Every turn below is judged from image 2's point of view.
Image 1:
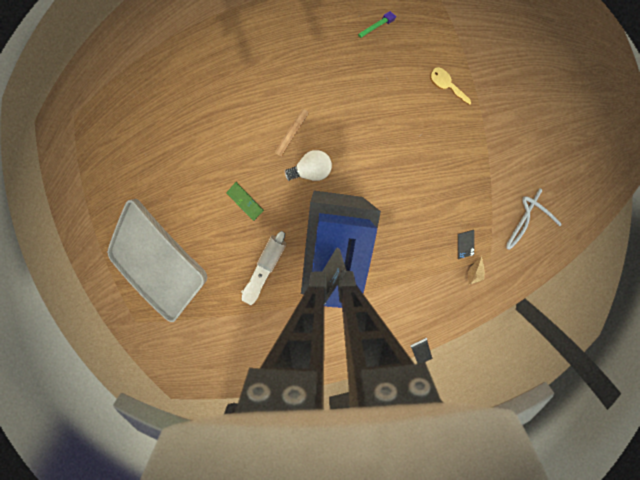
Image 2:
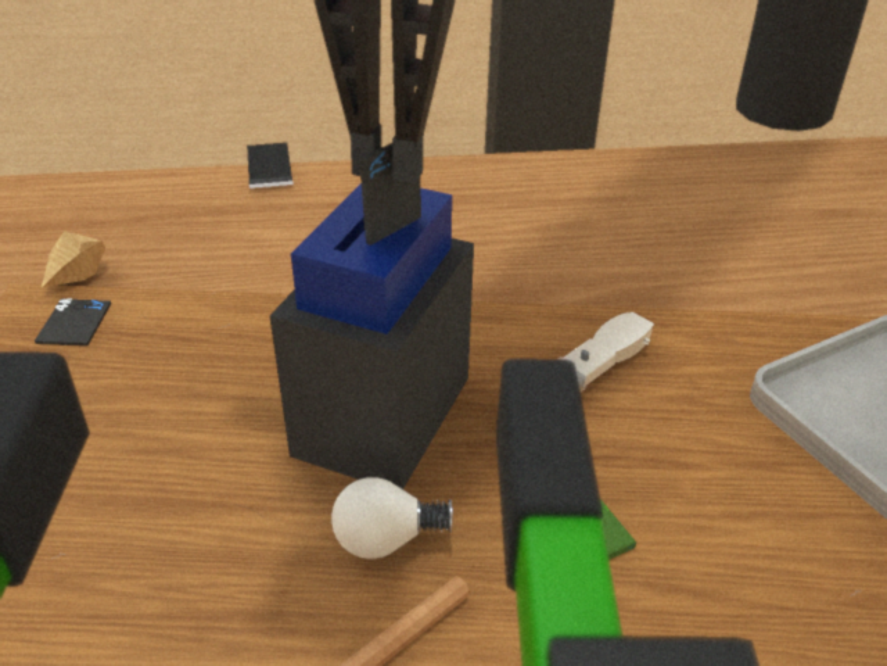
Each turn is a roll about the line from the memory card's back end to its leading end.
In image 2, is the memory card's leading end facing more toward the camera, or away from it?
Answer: away
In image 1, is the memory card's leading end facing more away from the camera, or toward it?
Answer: away
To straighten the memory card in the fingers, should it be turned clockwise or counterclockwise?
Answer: counterclockwise
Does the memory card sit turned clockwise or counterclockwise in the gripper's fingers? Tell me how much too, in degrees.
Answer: clockwise, 30°
